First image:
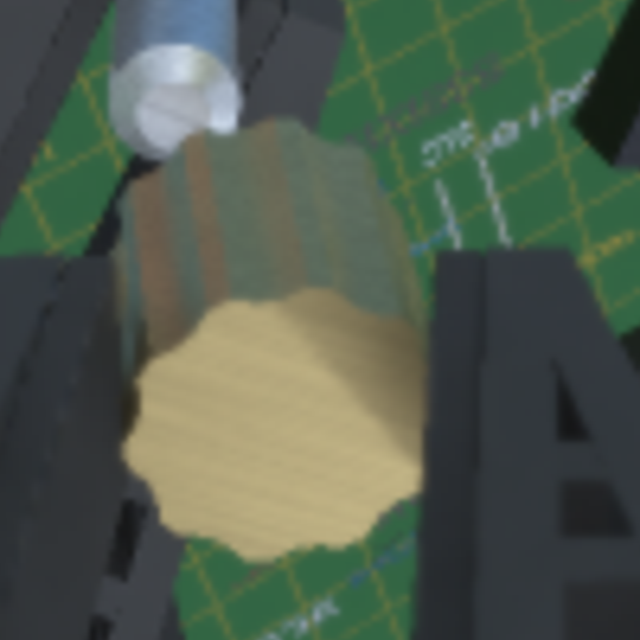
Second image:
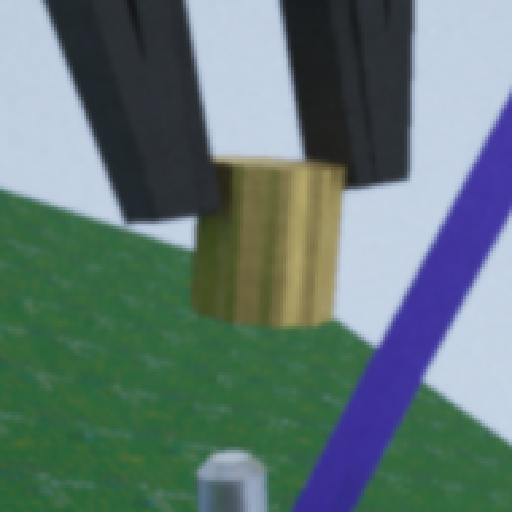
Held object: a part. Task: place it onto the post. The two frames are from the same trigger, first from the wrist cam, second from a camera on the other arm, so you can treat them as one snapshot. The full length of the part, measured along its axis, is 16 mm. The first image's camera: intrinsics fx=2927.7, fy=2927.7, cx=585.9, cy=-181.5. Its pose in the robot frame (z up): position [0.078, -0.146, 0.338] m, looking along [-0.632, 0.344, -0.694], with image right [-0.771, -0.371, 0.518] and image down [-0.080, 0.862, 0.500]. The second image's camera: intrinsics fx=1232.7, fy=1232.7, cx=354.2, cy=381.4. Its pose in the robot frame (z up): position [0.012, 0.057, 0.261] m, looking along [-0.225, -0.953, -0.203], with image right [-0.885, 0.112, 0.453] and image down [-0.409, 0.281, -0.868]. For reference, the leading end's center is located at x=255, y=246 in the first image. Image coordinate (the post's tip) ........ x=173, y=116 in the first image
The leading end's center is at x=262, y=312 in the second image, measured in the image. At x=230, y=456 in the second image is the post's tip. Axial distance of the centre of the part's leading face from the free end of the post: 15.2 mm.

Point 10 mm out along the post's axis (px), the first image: x=172, y=199
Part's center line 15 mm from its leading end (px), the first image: x=287, y=418
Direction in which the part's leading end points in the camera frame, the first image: [-0.20, -0.40, 0.89]
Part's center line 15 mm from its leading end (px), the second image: x=271, y=168
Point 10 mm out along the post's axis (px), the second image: x=226, y=364
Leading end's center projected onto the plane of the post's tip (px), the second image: x=268, y=451
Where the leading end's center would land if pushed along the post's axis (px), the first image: x=250, y=116

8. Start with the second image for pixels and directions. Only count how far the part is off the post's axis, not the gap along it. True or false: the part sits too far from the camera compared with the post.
True

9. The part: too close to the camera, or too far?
Too far

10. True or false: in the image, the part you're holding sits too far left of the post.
False

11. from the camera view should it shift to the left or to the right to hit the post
to the left

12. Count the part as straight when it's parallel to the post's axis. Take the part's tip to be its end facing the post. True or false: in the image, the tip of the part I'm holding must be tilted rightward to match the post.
True

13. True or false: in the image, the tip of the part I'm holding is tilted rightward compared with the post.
False

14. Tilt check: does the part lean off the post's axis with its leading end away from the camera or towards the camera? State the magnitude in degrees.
Away, 2°

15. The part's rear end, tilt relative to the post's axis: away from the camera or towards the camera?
Towards
